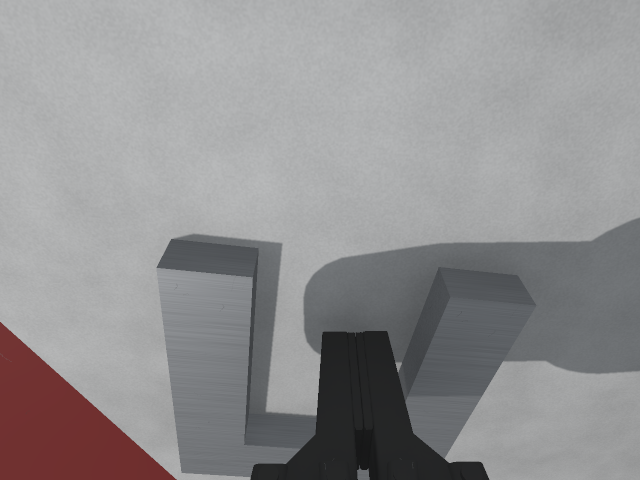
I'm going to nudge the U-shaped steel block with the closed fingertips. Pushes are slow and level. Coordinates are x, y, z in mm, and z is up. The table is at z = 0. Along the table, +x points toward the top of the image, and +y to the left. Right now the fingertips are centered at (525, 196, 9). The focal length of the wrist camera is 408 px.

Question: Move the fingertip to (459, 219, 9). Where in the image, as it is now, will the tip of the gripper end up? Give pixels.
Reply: (291, 458)

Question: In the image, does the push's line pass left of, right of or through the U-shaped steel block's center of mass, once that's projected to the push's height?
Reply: Through it

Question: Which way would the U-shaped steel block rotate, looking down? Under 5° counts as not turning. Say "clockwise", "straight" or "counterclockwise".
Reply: straight
